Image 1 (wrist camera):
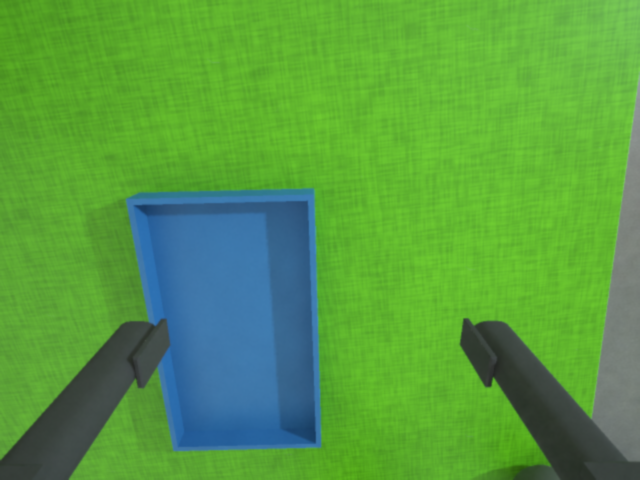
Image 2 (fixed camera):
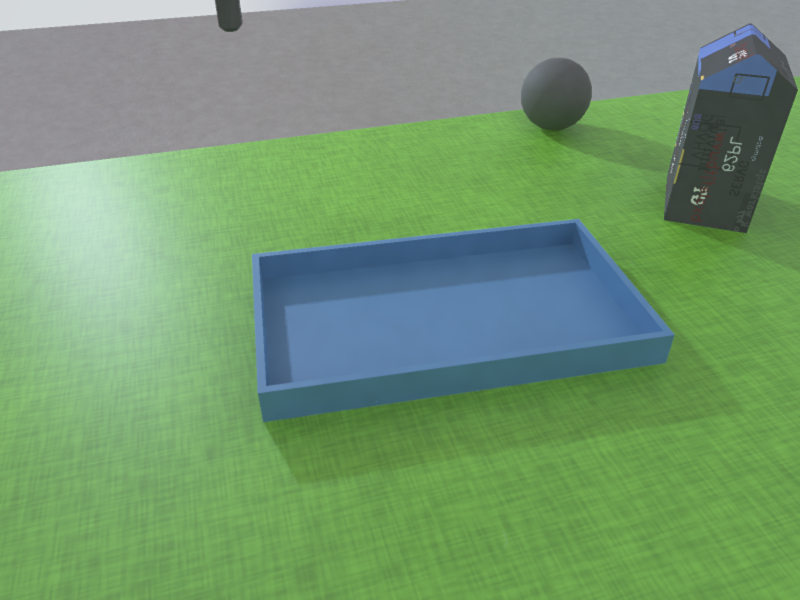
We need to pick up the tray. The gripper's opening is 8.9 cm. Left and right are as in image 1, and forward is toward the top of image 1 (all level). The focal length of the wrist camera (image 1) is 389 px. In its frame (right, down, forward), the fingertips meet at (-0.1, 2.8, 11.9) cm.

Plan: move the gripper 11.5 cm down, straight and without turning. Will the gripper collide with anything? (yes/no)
no
